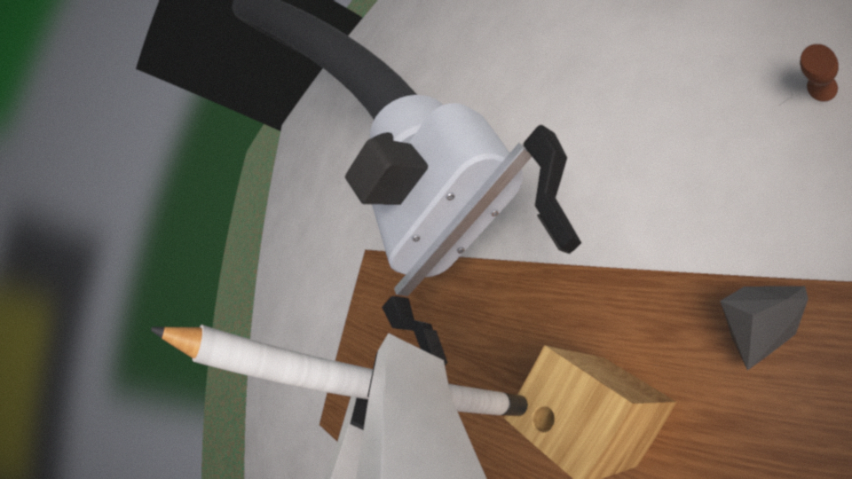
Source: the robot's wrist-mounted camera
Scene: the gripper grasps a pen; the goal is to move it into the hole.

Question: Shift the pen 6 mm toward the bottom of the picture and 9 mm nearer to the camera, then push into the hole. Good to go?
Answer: Not yet. Tilt the pen's back end 2.3° toward the bottom of the picture, pivoting on its leading end. Then make that move, and slide it straight in.
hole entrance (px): (542, 419)
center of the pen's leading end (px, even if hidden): (520, 405)
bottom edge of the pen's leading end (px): (519, 414)
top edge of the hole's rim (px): (543, 406)
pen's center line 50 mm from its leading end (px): (438, 395)
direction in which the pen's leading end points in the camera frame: [0.74, 0.35, 0.58]
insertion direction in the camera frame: [0.76, 0.30, 0.58]
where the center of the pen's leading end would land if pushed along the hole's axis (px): (527, 406)
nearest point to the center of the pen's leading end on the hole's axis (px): (535, 419)
